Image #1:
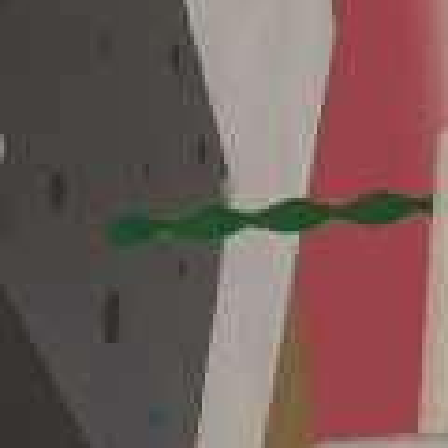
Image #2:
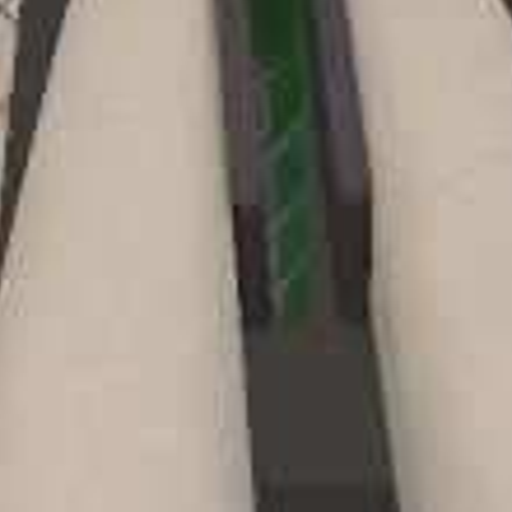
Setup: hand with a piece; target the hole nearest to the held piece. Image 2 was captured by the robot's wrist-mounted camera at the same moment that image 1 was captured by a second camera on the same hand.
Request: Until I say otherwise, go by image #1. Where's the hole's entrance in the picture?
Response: (57, 191)
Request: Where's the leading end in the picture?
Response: (113, 231)
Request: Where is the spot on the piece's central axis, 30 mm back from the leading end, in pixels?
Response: (387, 207)
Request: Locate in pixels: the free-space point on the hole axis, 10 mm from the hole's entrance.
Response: (146, 183)
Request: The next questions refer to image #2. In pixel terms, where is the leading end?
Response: (286, 310)
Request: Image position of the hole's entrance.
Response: (273, 288)
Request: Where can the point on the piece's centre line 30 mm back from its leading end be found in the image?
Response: (276, 90)
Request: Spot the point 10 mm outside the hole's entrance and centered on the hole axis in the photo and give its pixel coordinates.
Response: (277, 219)
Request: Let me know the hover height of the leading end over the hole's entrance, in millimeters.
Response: 7.3 mm
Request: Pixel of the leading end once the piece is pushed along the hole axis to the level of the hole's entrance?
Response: (283, 359)
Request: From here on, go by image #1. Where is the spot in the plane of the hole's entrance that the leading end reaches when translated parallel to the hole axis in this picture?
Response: (44, 237)
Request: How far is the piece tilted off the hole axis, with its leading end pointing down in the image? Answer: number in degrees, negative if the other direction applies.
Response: 0
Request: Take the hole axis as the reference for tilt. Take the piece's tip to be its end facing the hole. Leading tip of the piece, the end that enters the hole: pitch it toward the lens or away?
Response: Toward the lens
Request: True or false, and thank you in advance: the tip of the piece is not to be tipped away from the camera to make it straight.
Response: True
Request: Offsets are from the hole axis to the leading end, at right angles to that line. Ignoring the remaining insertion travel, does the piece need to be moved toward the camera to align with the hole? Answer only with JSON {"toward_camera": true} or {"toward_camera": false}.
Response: {"toward_camera": false}
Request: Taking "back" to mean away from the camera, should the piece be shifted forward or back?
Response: back
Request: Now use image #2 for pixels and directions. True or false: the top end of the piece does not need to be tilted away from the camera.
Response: False
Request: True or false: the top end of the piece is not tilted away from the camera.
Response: True
